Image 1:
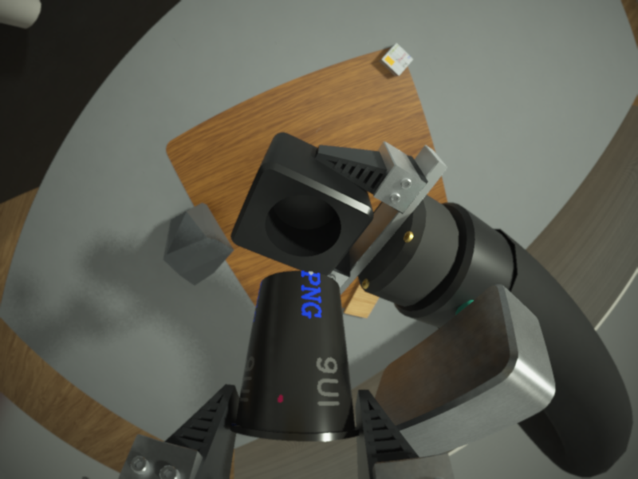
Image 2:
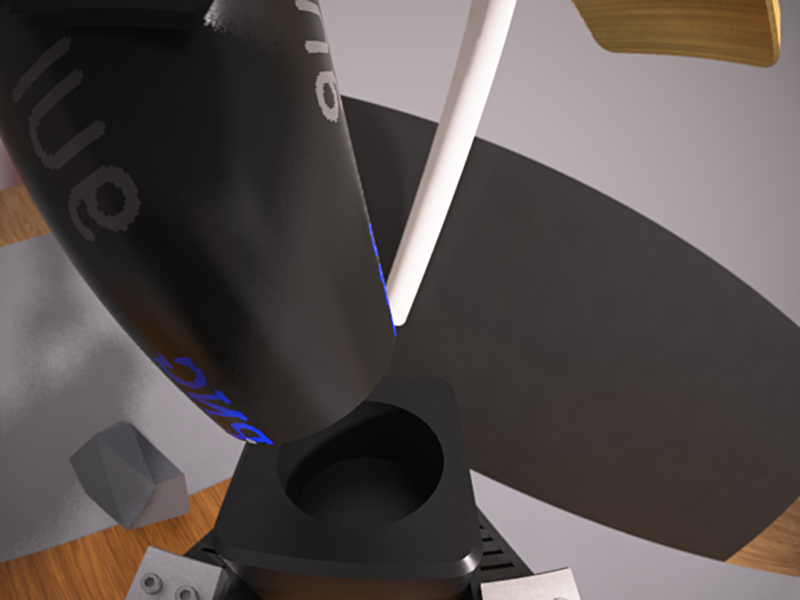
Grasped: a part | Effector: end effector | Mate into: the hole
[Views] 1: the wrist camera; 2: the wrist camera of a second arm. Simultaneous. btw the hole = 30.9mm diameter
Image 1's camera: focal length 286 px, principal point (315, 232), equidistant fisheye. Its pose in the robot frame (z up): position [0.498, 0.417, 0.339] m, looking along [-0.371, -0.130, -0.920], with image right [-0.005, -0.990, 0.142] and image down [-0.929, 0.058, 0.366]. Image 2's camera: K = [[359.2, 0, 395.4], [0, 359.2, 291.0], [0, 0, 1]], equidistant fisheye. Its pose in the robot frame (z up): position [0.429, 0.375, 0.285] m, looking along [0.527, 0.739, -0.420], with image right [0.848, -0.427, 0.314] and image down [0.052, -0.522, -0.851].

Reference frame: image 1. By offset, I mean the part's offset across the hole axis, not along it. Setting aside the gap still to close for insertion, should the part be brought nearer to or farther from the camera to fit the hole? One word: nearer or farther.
nearer
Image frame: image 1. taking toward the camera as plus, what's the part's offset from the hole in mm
-7.8 mm
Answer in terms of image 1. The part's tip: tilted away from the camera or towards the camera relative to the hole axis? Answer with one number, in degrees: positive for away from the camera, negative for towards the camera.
-18
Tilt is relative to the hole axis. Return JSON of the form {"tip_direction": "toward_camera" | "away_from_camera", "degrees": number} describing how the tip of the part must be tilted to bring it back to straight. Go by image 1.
{"tip_direction": "away_from_camera", "degrees": 18}
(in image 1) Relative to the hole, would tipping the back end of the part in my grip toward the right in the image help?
No
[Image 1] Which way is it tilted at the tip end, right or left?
left
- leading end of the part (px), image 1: (299, 288)
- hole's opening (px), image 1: (302, 228)
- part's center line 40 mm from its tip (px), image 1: (296, 404)
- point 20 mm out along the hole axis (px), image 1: (299, 262)
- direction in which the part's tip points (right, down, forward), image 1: [0.01, -0.82, 0.57]
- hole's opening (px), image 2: (359, 455)
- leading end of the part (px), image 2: (296, 356)
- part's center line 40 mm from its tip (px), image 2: (157, 62)
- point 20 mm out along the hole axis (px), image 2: (351, 372)
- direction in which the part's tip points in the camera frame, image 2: [0.26, 0.80, 0.54]
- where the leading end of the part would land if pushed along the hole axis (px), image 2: (319, 469)
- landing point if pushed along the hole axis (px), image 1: (303, 243)
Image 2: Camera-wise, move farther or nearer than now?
Farther
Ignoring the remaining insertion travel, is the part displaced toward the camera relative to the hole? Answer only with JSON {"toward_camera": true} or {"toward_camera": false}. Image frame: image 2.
{"toward_camera": true}
